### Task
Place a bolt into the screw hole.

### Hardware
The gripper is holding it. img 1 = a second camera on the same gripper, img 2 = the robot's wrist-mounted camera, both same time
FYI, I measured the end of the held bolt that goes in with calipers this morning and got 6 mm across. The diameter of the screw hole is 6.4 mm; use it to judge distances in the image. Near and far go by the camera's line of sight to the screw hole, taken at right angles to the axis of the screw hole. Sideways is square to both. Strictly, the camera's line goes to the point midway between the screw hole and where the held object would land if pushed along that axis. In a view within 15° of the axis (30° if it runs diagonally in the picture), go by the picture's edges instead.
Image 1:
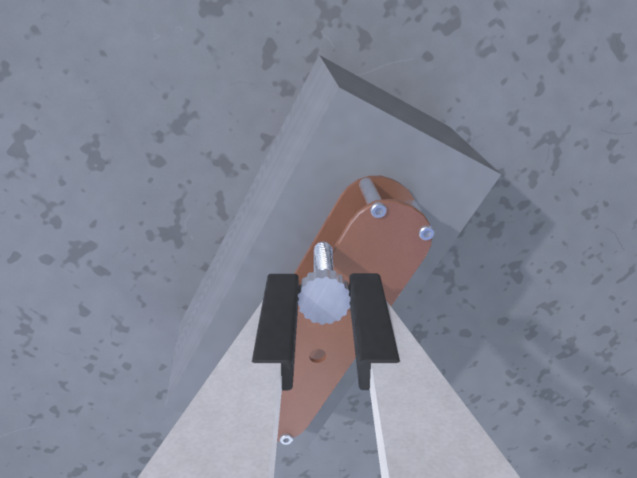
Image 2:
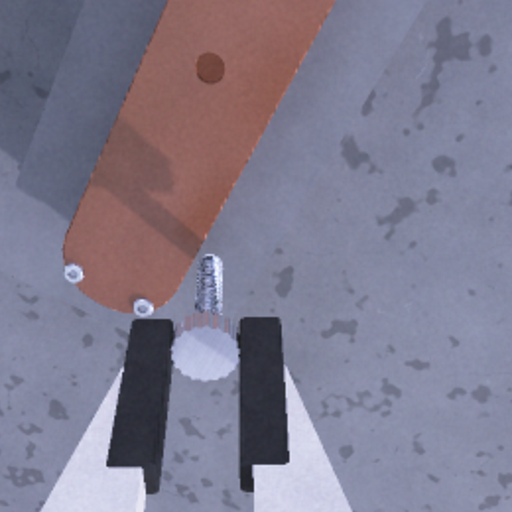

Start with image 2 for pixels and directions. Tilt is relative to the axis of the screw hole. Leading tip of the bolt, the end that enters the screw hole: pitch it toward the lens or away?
Away

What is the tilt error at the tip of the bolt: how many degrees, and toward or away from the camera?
3° toward the camera

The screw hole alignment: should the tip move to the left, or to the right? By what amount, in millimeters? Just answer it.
16.8 mm left

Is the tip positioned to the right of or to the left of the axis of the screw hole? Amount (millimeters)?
16.8 mm right

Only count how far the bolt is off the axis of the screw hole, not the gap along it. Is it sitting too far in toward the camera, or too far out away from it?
Too far out away from it

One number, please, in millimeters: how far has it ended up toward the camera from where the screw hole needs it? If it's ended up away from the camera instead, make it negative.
-41.7 mm

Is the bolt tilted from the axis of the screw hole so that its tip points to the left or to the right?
Left

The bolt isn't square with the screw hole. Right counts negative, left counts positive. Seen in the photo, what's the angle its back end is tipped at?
-8°
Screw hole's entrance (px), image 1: [317, 356]
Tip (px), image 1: [323, 249]
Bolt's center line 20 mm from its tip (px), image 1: [323, 276]
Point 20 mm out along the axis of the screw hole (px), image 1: [324, 395]
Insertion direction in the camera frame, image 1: [-0.11, -0.47, 0.88]
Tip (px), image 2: [210, 264]
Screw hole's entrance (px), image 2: [209, 68]
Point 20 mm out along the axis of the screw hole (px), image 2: [194, 92]
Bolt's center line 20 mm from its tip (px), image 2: [207, 312]
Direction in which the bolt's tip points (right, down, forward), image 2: [-0.02, -0.62, 0.78]
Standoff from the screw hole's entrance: 1.4 mm
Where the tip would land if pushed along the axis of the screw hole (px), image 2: [211, 261]
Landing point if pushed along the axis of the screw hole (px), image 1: [322, 247]
